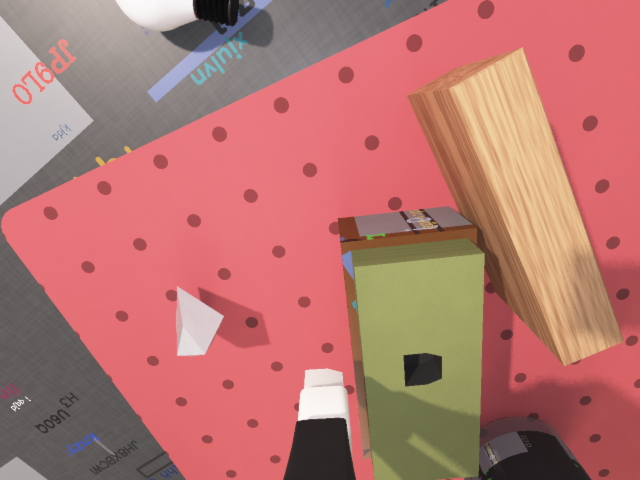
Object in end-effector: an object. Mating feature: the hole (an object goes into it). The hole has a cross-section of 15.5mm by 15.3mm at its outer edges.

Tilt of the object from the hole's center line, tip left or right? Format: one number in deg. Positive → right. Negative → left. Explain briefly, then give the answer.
Tip at (325, 383)
10 mm back along its center line: (325, 401)
If it were straight, that would be at (325, 401)
The difference has a component of 0.0 px left
At about 2.64 px/mm, that's 0.0 / 2.64 = 0.0 mm
Its tail end leans asin(0.0 / 10) = 0° that way
Answer: 0
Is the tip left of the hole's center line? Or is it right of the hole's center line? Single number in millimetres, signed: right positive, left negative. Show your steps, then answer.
Tip at (325, 383), hole at (423, 369)
Gap along the axis ≈ 3.4 mm
Pushed straight in, it lands at (325, 377)
Its miss has a component of 98.0 px left
Scale that way ≈ 2.46 px/mm
Offset = 98.0 / 2.46 = 39.8 mm
Answer: -39.8
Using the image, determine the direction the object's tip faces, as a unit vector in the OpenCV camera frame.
[0.00, -0.33, 0.94]
